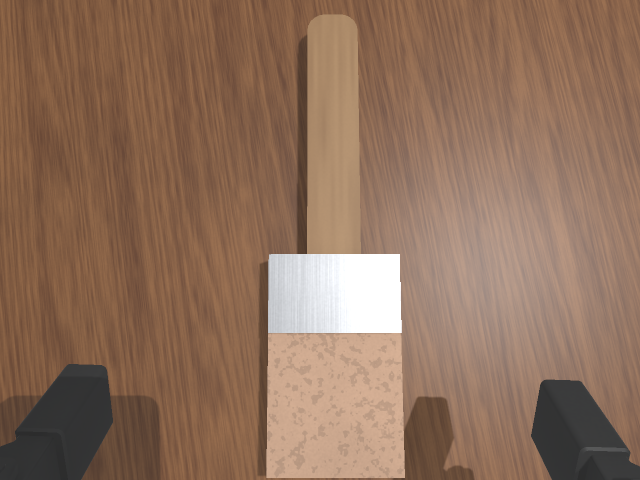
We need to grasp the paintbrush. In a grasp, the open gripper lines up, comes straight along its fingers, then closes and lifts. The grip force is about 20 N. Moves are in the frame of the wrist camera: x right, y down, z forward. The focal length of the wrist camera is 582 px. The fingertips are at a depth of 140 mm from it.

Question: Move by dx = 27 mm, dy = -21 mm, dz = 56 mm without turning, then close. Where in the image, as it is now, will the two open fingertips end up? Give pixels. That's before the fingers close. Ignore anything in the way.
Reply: (250, 288) and (553, 298)

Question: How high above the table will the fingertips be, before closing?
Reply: 9 mm

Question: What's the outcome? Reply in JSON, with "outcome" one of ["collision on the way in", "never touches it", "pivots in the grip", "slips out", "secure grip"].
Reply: {"outcome": "secure grip"}

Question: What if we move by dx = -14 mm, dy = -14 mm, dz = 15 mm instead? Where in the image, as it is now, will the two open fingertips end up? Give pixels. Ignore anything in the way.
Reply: (80, 328) and (462, 340)

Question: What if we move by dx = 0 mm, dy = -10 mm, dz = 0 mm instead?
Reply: (110, 353) and (534, 367)

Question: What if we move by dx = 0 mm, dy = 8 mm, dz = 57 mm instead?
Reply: (171, 373) and (472, 383)

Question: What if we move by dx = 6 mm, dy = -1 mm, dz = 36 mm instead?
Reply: (172, 359) and (509, 370)

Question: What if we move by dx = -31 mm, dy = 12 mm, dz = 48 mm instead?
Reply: (68, 392) and (383, 403)

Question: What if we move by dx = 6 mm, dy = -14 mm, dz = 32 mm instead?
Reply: (168, 319) and (513, 330)
